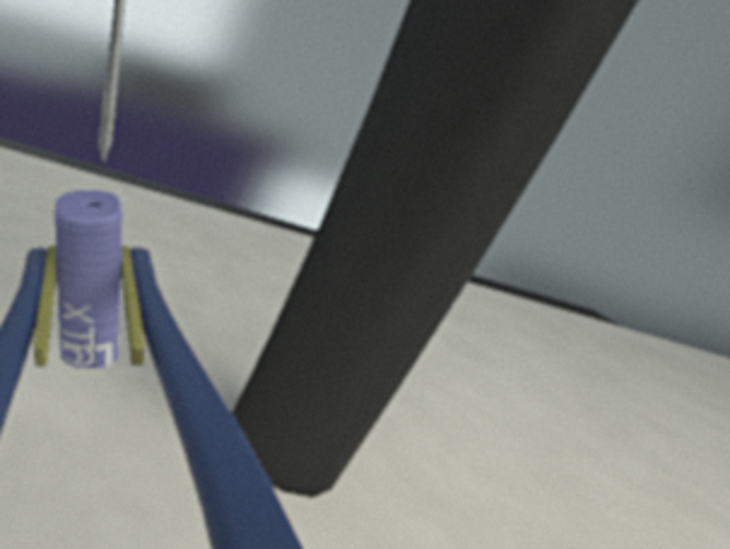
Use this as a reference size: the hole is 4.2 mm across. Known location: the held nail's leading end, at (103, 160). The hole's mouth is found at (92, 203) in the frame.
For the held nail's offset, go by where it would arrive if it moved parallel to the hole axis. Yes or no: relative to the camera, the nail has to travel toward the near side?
No
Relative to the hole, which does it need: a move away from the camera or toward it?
away
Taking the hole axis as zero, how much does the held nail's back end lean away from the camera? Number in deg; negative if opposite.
+15
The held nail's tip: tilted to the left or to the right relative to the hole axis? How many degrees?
left, 6°
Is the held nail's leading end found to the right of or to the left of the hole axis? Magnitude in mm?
right, 2 mm
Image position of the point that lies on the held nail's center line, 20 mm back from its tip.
(113, 65)
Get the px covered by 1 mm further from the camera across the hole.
1.5
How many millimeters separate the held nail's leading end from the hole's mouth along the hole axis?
11 mm
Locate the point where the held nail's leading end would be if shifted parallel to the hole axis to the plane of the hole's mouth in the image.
(102, 208)
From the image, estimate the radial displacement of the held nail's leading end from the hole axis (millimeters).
4 mm
